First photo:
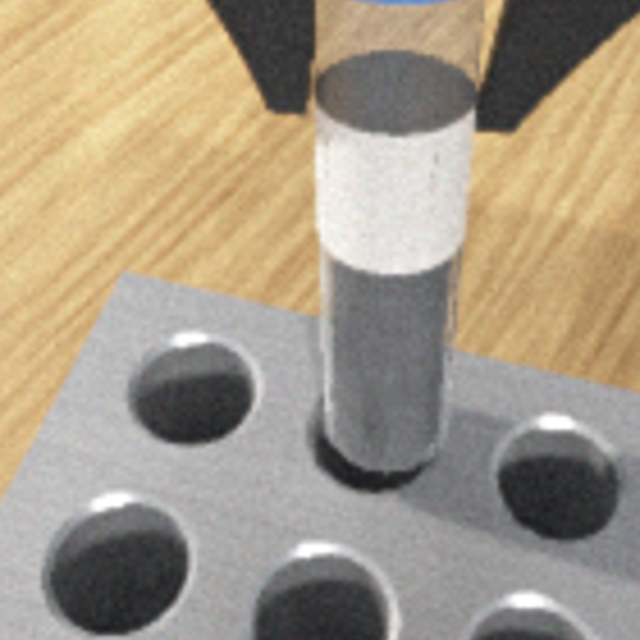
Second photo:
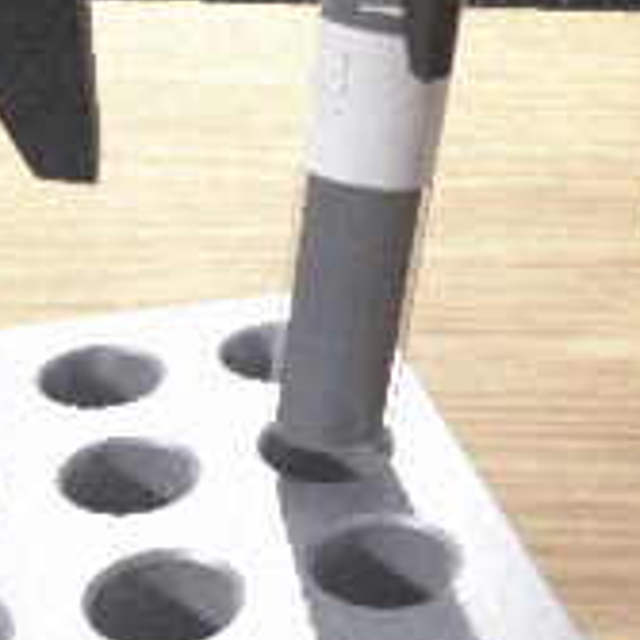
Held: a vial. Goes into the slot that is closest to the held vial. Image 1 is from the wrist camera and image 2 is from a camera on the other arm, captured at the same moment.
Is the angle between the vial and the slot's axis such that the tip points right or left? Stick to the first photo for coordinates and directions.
right
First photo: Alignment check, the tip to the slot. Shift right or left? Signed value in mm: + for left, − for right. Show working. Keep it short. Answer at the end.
Tip at (387, 425), slot at (374, 432)
Gap along the axis ≈ 4.7 mm
Pushed straight in, it lands at (385, 437)
Its miss has a component of 11.9 px right
Scale that way ≈ 5.09 px/mm
Offset = 11.9 / 5.09 = 2.3 mm
=> 2.3
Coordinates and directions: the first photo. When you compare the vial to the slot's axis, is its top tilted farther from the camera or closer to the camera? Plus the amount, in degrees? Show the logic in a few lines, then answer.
Tip at (387, 425)
50 mm back along its center line: (392, 223)
If it were straight, that would be at (407, 266)
The difference has a component of 44.7 px farther from the camera
At about 4.95 px/mm, that's 44.7 / 4.95 = 9.0 mm
Its top leans asin(9.0 / 50) = 10° that way, so its tip points closer to the camera
=> farther, 10°
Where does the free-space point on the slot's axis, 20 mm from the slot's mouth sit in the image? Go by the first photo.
(380, 379)
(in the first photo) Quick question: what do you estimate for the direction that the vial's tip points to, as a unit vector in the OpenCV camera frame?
[-0.02, 0.76, 0.65]
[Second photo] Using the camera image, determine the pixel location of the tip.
(328, 429)
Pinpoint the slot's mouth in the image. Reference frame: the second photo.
(326, 443)
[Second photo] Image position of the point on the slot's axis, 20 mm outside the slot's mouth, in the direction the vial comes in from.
(325, 350)
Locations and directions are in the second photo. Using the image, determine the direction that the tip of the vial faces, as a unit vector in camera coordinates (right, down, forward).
[-0.15, 0.91, 0.39]
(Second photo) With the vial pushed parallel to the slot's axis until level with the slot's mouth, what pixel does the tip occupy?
(328, 450)
